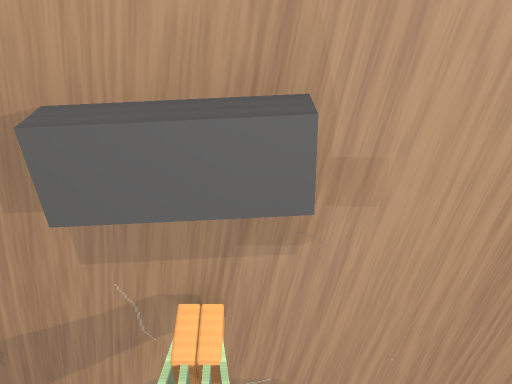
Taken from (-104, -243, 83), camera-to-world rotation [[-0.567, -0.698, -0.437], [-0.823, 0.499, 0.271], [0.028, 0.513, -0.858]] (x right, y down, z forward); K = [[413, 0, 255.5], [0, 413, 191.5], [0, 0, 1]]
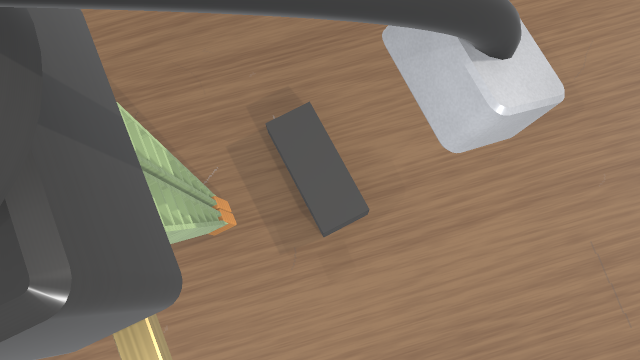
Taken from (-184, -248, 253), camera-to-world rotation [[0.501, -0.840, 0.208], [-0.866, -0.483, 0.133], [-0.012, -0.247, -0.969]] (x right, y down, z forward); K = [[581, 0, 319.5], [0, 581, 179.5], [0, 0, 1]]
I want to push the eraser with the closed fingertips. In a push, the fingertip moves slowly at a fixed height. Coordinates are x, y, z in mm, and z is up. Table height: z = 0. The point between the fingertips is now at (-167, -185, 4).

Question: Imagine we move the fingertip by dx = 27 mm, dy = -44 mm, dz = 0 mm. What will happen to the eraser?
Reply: It slides, and turns counterclockwise by about 25° (seen from above).
